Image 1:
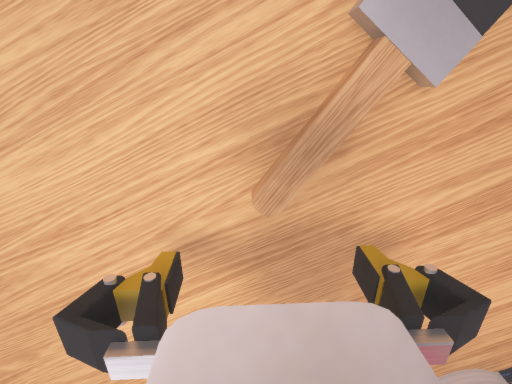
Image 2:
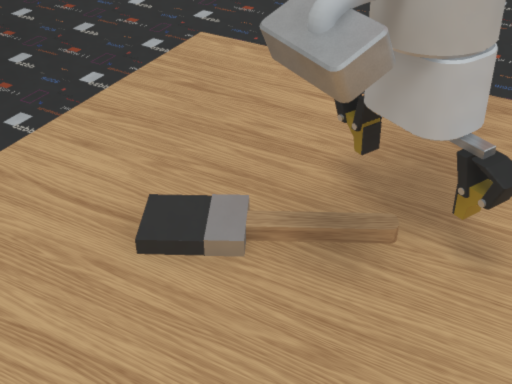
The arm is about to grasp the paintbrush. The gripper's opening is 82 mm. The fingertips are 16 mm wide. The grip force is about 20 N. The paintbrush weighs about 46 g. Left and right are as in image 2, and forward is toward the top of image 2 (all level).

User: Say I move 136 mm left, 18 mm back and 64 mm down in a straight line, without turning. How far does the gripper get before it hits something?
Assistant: About 83 mm
